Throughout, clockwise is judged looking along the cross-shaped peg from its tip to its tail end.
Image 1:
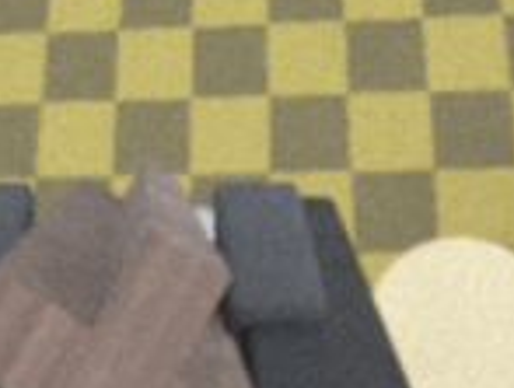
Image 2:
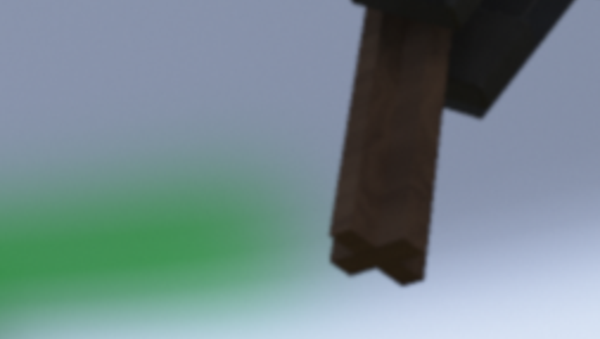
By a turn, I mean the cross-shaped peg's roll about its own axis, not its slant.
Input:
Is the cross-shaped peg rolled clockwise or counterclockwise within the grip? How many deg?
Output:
counterclockwise, 31°
